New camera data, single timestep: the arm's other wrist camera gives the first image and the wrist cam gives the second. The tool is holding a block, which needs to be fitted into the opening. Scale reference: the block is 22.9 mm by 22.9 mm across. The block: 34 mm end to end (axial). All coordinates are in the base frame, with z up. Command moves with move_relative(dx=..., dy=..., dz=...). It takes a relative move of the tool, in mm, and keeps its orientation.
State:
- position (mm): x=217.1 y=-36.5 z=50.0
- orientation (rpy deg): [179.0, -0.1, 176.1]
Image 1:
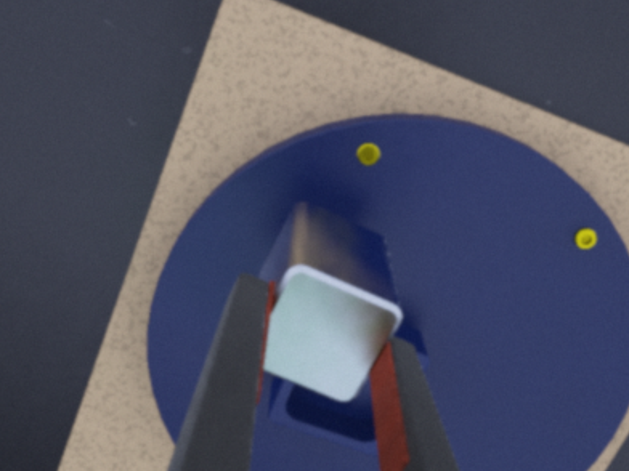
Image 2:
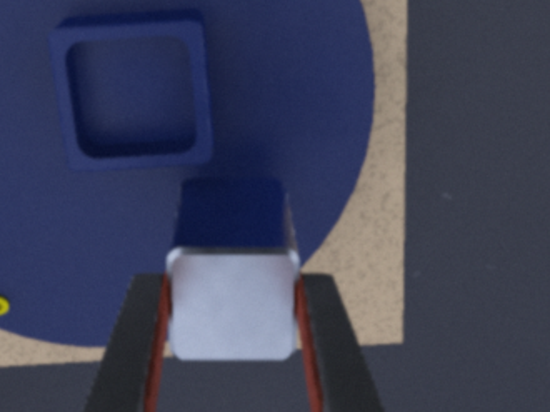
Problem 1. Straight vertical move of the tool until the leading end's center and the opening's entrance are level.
move_relative(dx=0.0, dy=0.0, dz=-0.3)
